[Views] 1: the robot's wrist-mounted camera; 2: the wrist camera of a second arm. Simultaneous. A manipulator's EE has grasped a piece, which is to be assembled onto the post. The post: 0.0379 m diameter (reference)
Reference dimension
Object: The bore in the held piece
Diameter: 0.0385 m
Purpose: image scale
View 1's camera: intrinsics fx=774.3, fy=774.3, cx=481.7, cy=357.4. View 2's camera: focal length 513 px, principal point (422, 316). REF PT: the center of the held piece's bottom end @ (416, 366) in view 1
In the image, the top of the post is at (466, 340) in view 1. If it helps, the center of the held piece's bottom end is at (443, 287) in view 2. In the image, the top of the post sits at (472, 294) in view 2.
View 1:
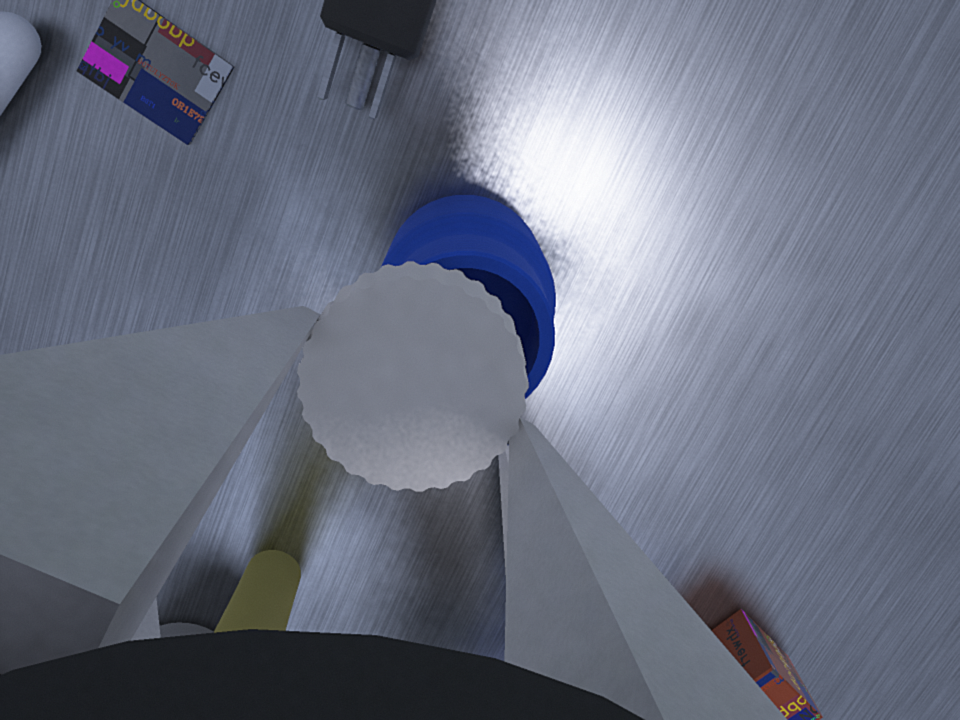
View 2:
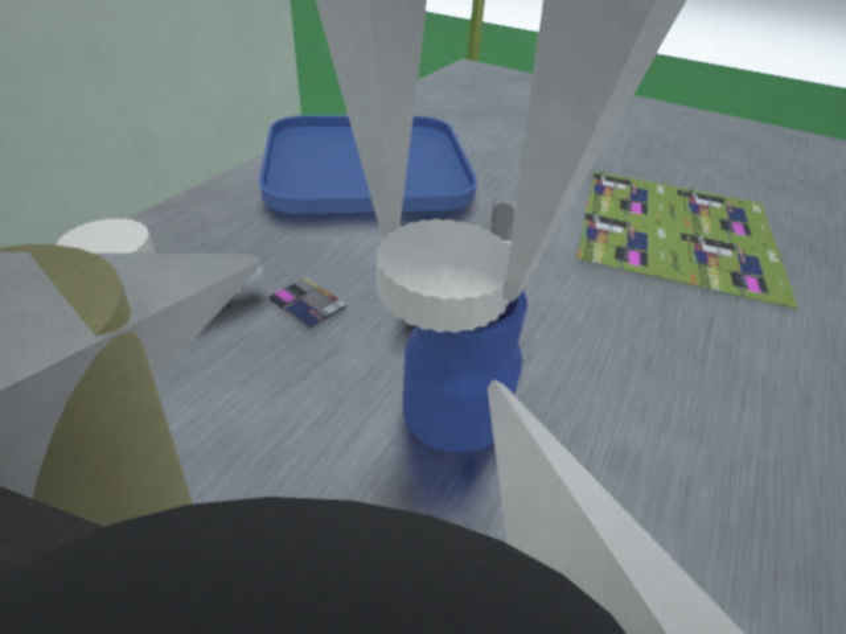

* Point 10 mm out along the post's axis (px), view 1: (466, 355)
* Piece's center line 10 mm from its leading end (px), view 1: (413, 384)
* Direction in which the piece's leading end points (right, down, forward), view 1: [-0.02, -0.33, 0.94]
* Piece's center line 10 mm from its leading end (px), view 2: (445, 262)
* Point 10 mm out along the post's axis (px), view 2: (476, 270)
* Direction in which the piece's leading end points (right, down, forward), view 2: [-0.06, 0.75, 0.66]
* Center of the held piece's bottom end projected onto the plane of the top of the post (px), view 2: (442, 298)
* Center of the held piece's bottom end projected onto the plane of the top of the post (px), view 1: (417, 358)

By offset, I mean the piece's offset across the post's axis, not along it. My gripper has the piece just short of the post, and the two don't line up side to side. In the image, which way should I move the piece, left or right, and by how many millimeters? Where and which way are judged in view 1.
Right, 9.9 mm

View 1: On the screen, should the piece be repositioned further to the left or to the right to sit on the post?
It should be repositioned further to the right.

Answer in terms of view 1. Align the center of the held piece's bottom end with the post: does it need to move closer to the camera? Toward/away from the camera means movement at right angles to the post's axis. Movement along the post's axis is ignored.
Yes
